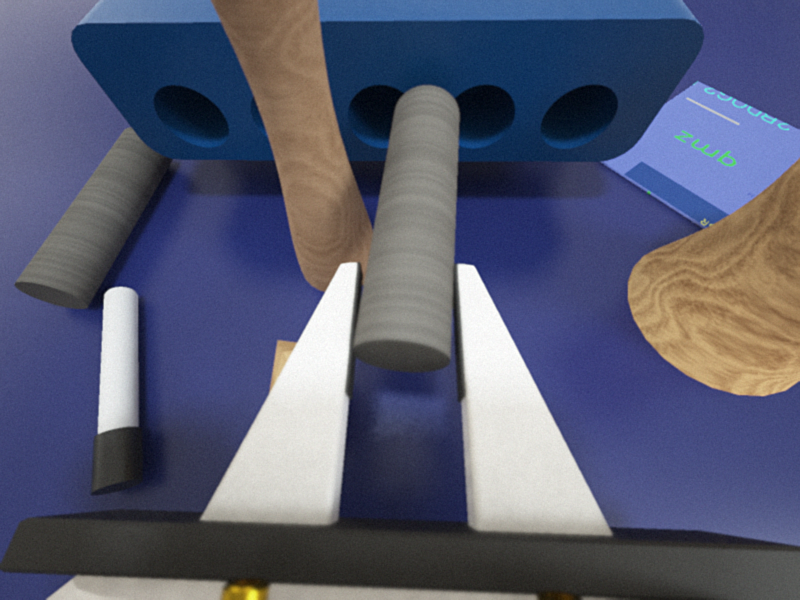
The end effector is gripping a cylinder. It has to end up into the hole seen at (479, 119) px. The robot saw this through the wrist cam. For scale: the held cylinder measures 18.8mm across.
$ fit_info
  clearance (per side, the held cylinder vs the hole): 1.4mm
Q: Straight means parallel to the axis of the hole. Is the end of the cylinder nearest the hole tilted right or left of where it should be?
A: right

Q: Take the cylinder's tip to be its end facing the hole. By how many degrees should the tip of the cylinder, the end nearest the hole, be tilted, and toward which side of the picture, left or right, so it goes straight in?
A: 4.5° to the left

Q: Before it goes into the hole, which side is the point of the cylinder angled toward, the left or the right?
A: It's angled toward the right.

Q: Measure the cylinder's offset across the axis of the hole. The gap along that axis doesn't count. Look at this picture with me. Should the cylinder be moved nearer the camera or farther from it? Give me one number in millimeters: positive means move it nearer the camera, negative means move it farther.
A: -8.8 mm

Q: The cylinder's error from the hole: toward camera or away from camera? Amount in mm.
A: Toward camera, 8.8 mm.

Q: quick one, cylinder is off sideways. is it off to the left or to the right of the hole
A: to the left

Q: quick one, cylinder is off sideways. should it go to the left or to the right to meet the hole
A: to the right
